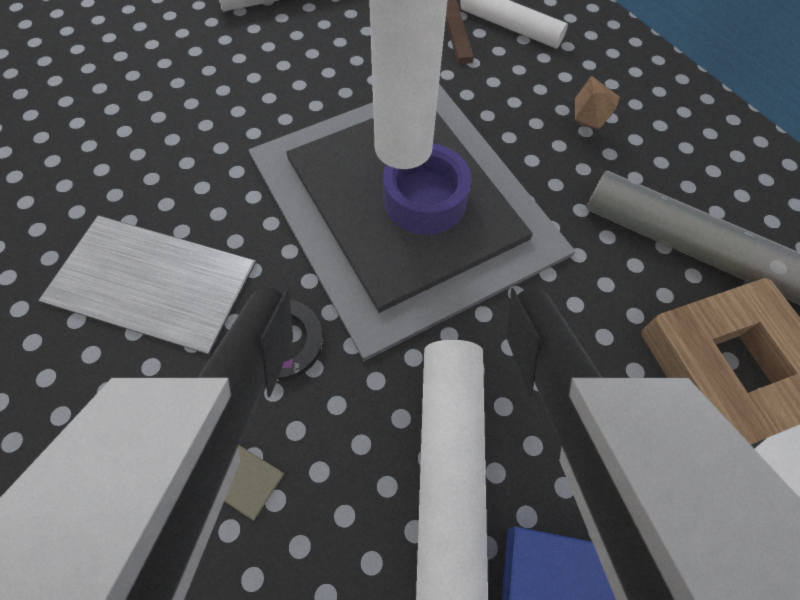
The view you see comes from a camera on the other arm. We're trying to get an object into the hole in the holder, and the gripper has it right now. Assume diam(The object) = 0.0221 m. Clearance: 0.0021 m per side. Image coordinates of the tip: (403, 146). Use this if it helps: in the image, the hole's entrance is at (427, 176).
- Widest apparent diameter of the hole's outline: 63 px
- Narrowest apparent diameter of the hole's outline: 49 px
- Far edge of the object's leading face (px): (405, 125)
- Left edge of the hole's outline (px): (396, 174)
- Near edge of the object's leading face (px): (401, 168)
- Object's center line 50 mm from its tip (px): (407, 27)
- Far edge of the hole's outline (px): (428, 152)
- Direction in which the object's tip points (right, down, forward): [-0.02, 0.45, 0.89]
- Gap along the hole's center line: 20 mm
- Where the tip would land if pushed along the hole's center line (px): (402, 180)
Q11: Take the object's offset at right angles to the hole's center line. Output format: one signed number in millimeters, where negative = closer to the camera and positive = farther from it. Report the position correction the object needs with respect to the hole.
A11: 3
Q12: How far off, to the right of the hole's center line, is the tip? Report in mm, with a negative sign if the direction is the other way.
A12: -10
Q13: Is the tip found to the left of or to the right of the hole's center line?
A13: Left
